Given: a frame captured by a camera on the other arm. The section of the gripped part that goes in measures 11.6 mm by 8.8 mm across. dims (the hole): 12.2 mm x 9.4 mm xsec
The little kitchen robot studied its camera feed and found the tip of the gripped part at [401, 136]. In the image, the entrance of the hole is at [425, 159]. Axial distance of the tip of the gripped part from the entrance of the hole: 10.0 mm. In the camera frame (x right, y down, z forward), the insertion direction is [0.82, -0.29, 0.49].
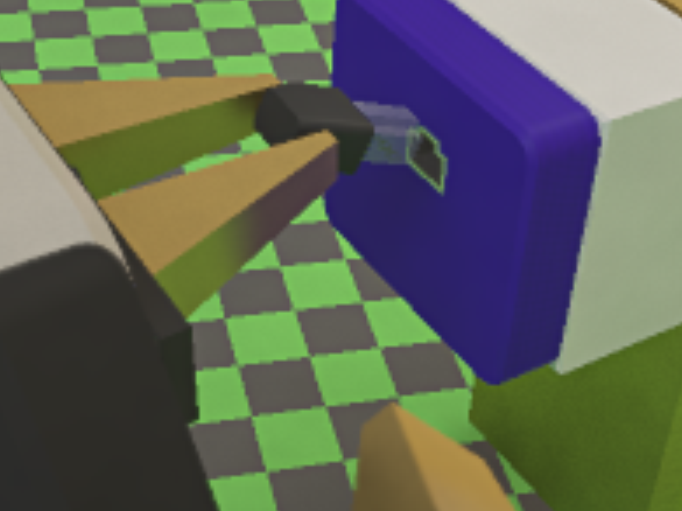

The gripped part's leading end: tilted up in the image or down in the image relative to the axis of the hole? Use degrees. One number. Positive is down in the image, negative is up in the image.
17
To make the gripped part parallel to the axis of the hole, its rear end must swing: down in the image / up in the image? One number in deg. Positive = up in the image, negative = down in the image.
-17
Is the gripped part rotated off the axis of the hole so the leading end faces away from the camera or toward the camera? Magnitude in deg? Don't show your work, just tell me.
away, 14°
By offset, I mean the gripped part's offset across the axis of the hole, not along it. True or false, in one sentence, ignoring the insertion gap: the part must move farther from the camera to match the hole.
True, it must move farther from the camera.
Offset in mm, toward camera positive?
10.3 mm
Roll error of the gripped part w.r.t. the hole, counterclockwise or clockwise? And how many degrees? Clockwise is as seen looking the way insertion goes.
Hard to tell from this view: somewhere between 10° clockwise and 20° counterclockwise. I'd look again from closer, or from another side.
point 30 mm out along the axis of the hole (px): [306, 196]
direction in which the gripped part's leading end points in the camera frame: [0.74, 0.02, 0.67]
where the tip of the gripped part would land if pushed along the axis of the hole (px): [441, 124]
